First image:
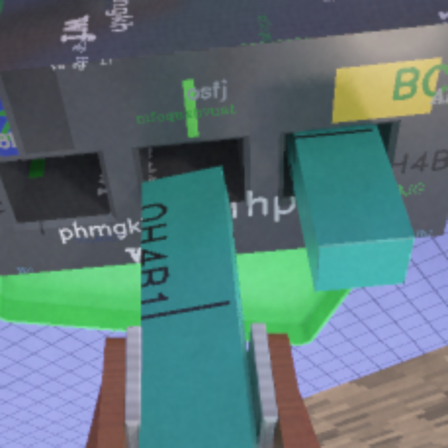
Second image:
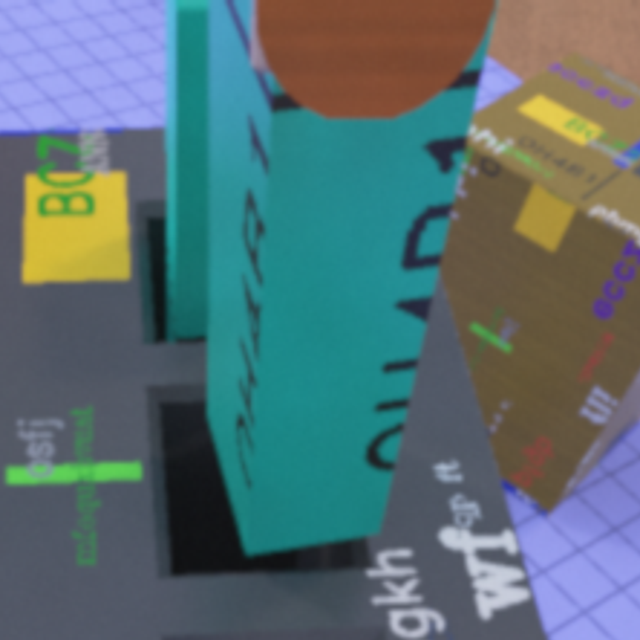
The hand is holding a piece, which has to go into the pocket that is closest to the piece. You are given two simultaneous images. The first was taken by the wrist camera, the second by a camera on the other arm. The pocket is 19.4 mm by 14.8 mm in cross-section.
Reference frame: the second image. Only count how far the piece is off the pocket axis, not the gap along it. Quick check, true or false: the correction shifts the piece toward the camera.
False
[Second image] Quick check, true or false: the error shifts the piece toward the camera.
True
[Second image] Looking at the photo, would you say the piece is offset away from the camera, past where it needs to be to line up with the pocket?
No
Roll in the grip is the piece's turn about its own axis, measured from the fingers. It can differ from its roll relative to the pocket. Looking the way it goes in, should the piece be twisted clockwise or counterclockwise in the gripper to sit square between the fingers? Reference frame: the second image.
It should be twisted clockwise in the gripper.
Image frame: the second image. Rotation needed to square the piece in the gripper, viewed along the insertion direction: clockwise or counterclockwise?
Clockwise
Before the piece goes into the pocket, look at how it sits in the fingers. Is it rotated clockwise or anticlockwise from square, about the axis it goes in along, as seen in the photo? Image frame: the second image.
It's rotated anticlockwise from square.
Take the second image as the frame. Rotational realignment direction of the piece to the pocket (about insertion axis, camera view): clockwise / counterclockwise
clockwise
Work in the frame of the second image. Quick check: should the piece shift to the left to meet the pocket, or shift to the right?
It should shift to the left.
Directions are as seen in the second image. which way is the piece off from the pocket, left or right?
right
